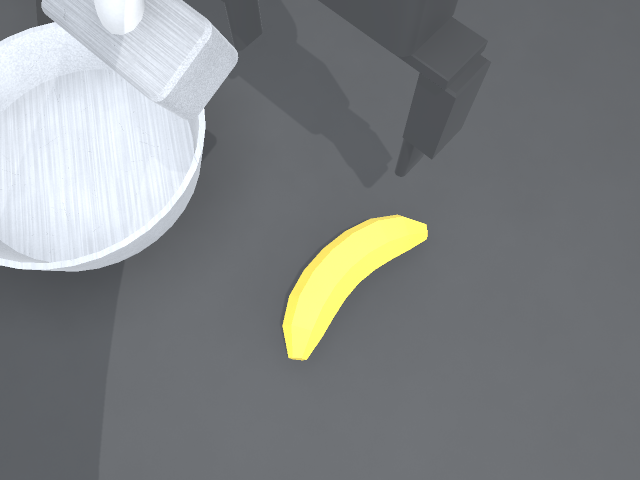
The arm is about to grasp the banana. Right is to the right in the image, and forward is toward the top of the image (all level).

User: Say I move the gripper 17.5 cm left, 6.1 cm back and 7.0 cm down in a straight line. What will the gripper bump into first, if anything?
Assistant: The pan
